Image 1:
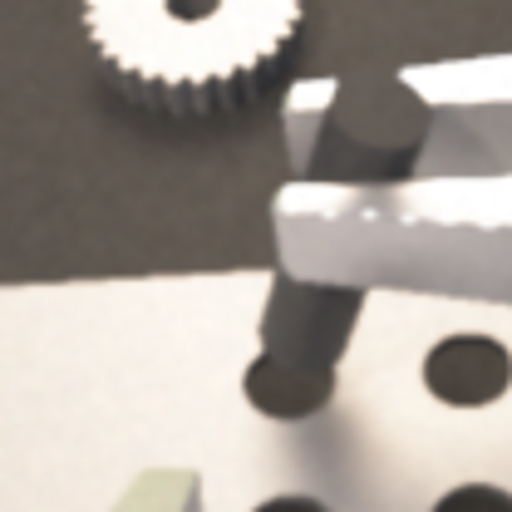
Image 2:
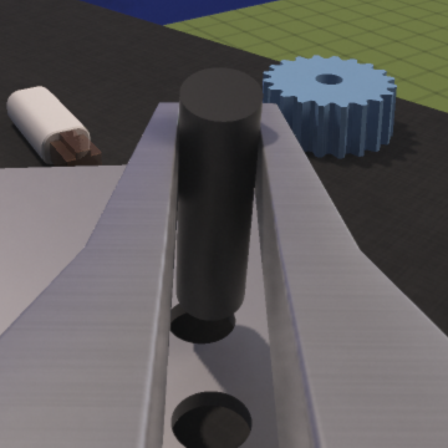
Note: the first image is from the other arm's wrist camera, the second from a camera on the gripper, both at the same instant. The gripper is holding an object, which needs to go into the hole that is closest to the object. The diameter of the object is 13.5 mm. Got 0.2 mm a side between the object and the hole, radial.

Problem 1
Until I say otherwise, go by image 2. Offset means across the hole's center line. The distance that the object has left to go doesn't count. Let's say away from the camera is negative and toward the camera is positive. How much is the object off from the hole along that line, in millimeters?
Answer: +2.7 mm
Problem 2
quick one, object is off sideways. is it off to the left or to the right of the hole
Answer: to the right
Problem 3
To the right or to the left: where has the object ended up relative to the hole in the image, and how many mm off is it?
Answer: To the right, 1.8 mm
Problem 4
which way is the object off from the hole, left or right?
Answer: right
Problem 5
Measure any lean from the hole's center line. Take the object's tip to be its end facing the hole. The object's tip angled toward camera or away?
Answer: away
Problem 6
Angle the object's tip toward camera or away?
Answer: toward
